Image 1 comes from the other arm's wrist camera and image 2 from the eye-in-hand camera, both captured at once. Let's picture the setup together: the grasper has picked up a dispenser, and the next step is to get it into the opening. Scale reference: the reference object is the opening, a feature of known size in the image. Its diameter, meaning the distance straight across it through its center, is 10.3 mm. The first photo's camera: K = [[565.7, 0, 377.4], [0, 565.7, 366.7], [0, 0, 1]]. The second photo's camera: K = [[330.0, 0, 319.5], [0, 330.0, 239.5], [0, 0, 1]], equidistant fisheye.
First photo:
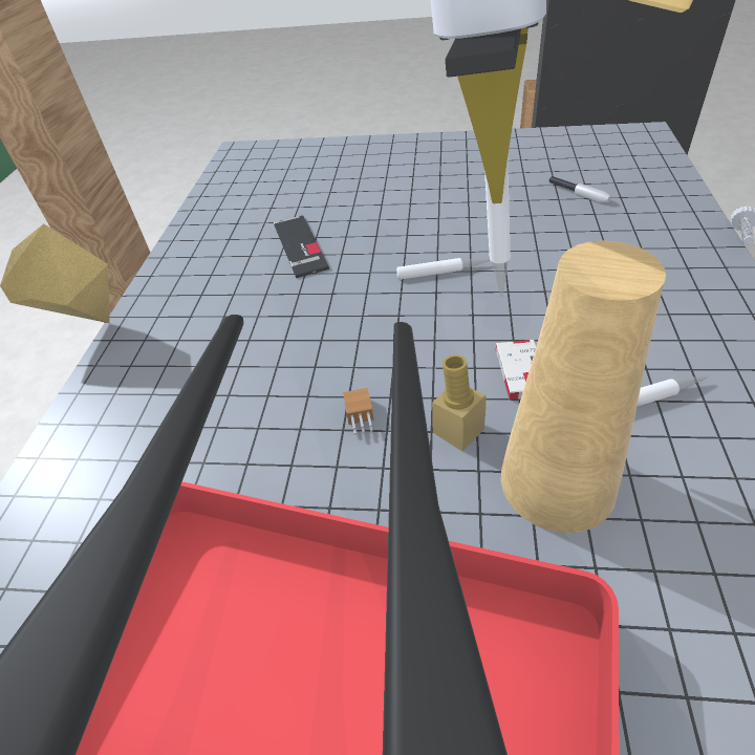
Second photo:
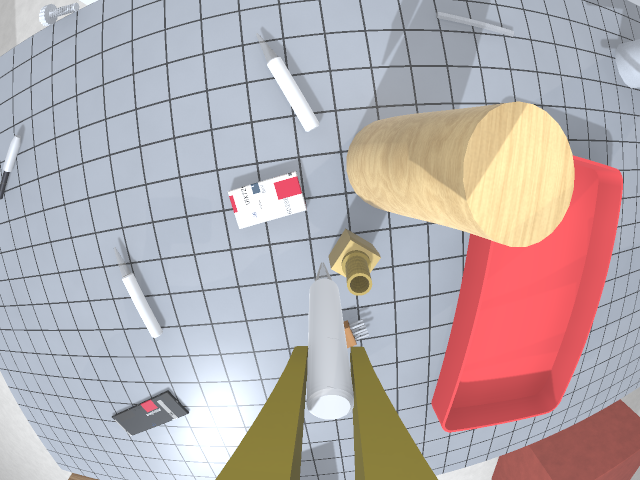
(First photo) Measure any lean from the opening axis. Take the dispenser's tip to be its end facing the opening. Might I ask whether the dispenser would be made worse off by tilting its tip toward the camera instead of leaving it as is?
No

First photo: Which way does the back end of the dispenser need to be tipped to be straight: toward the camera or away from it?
The back end needs to be tipped away from the camera.

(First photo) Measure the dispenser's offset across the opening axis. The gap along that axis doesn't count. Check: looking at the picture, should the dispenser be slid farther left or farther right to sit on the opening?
Farther left

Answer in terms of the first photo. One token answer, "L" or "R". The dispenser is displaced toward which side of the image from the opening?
R

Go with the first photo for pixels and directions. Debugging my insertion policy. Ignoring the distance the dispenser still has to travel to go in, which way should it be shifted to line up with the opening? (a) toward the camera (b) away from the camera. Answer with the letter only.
a

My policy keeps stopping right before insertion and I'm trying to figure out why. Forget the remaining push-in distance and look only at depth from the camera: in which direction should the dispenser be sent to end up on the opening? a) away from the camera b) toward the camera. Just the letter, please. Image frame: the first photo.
b
